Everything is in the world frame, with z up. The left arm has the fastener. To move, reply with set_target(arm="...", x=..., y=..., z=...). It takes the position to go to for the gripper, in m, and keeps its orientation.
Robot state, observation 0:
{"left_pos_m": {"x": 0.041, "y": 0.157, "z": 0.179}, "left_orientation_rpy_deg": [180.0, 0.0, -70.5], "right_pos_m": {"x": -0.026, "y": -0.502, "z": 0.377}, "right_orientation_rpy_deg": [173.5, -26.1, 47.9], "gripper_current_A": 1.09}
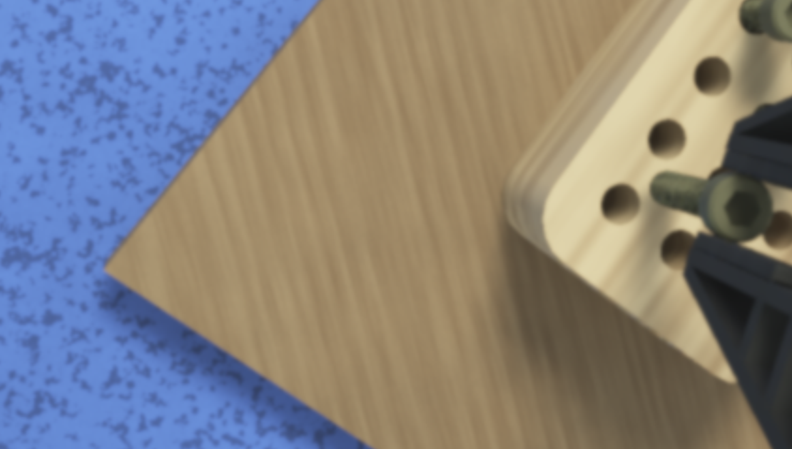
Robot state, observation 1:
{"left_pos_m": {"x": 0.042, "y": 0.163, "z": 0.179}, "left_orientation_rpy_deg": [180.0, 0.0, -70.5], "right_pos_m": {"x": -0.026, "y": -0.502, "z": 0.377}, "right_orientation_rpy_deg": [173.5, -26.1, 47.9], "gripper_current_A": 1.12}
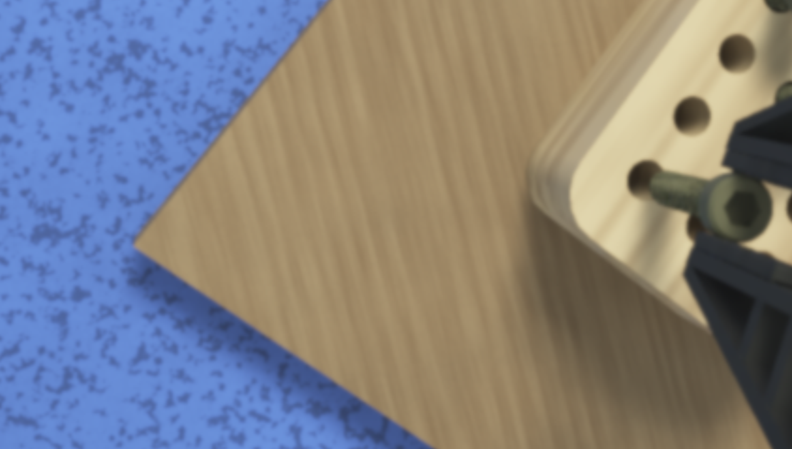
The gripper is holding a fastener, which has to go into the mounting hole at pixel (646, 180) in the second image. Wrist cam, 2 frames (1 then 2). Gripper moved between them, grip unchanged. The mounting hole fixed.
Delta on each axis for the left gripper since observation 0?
{"x": 0.001, "y": 0.006, "z": 0.000}

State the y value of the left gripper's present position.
0.163 m
